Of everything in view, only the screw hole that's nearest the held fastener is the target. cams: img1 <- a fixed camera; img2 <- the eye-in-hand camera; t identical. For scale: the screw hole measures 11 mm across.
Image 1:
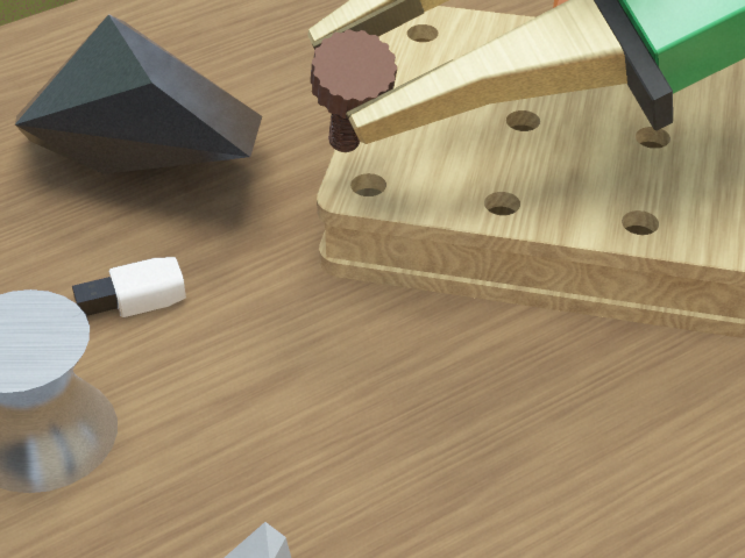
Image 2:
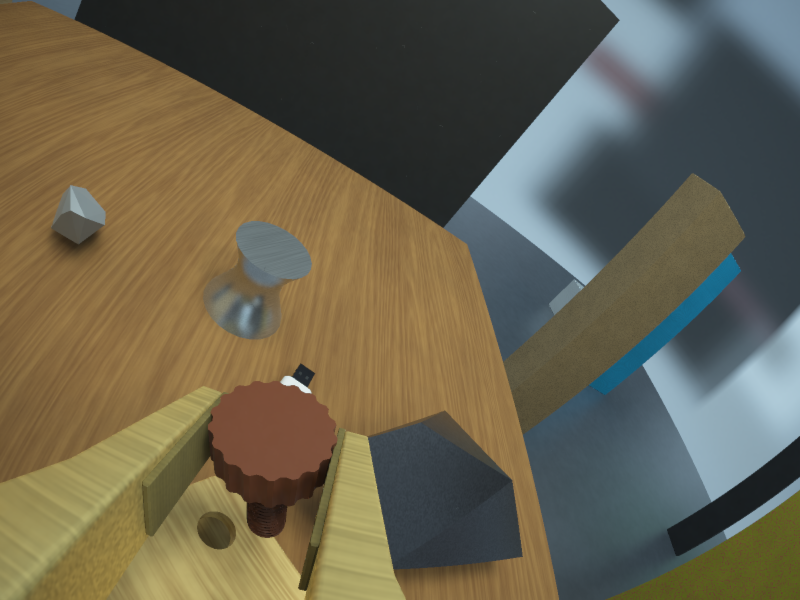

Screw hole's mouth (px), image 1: (368, 184)
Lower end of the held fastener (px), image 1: (344, 139)
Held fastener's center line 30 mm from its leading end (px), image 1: (352, 83)
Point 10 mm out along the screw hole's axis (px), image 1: (368, 159)
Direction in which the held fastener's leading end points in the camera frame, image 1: [-0.09, 0.44, 0.89]
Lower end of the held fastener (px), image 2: (265, 521)
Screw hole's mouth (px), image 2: (216, 530)
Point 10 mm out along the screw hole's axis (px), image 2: (226, 520)
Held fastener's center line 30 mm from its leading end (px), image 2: (270, 455)
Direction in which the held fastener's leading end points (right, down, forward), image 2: [-0.26, 0.84, 0.48]
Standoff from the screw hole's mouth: 12.5 mm
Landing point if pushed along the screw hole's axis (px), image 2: (250, 533)
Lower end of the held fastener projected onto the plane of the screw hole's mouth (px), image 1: (345, 171)
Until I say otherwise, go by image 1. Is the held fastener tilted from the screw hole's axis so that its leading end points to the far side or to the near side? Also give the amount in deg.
Far side, 20°
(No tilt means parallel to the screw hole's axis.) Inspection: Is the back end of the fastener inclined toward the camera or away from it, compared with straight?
The back end is inclined 20° toward the camera.
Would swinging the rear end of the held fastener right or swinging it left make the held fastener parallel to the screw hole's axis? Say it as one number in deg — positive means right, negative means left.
-5
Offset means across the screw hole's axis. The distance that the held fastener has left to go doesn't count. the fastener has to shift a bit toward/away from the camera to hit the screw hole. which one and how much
toward, 6.8 mm
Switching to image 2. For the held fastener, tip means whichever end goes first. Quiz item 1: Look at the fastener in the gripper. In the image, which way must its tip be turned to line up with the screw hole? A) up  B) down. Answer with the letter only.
A
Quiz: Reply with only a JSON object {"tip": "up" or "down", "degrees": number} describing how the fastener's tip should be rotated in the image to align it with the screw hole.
{"tip": "up", "degrees": 5}
